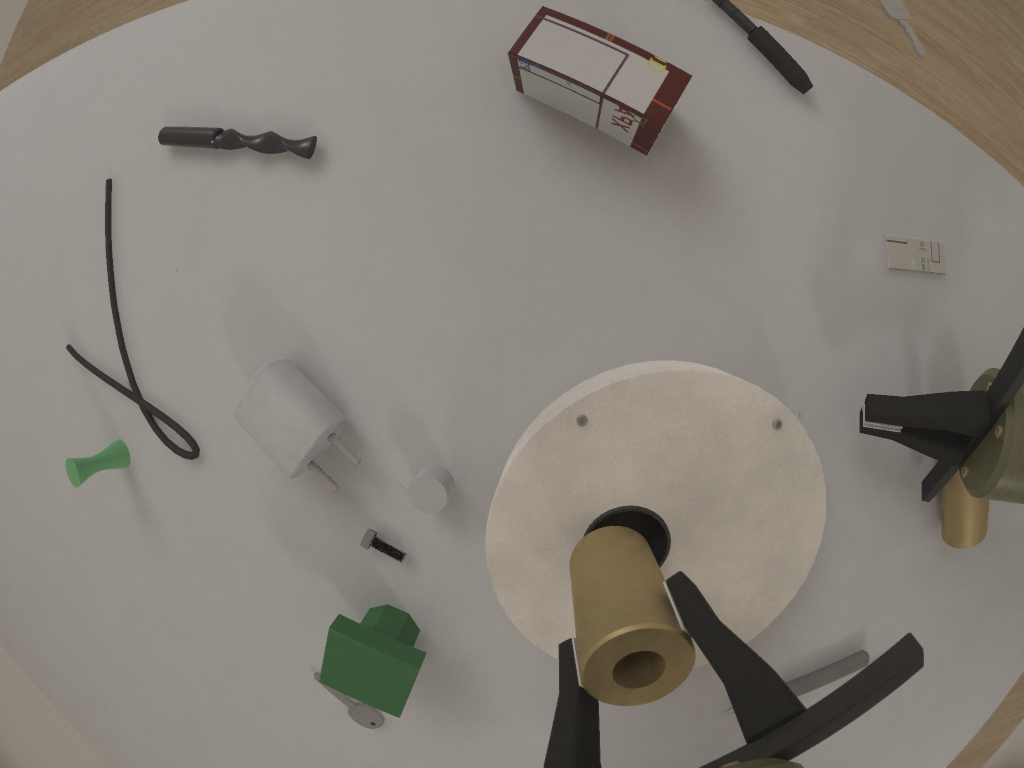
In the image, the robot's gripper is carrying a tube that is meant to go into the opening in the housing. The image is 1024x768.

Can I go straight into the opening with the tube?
No. Tilt the tube's rear end 3 degrees left, pivoting on its tip. Move the tube 7.2 mm right and 0.6 mm to the near side. Then slide it straight in.
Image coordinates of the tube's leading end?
(610, 562)
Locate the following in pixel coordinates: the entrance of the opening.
(626, 547)
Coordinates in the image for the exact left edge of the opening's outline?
(586, 556)
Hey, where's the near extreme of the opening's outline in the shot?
(619, 512)
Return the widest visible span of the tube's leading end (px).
83 px
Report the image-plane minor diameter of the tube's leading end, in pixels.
69 px
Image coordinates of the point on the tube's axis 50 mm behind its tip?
(632, 645)
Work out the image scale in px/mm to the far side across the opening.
2.1
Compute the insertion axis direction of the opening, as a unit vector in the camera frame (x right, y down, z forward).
[0.11, -0.16, 0.98]
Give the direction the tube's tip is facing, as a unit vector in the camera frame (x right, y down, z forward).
[0.07, -0.12, 0.99]
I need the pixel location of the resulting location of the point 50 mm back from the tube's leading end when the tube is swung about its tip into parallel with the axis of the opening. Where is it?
(624, 651)
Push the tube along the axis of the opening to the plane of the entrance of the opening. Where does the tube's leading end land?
(609, 553)
